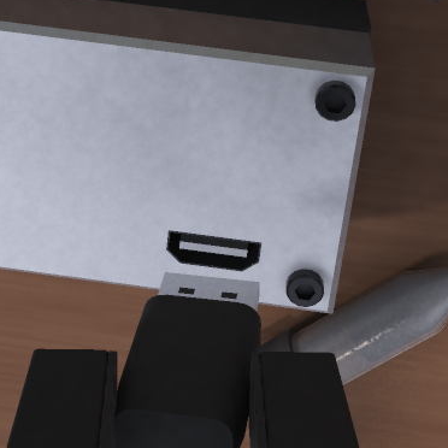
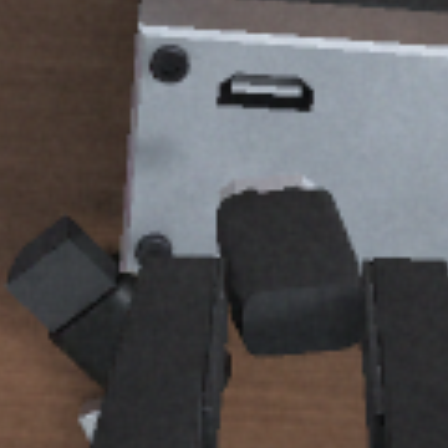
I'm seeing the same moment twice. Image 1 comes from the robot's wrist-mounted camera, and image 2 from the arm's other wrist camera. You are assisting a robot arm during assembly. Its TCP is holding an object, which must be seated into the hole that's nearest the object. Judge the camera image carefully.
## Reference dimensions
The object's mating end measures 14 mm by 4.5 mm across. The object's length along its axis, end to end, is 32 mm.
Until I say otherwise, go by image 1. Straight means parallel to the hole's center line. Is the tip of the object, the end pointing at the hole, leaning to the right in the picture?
Yes
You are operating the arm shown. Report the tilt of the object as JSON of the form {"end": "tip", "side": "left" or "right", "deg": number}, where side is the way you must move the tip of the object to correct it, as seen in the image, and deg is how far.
{"end": "tip", "side": "left", "deg": 5}
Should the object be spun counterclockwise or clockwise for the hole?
Clockwise
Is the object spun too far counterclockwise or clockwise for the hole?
Counterclockwise
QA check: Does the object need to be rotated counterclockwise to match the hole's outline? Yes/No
No
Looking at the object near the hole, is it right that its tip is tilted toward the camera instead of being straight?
Yes
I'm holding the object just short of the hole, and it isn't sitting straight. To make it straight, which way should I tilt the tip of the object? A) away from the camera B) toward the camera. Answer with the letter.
A
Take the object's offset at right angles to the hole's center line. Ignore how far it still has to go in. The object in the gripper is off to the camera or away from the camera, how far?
To the camera, 6 mm.
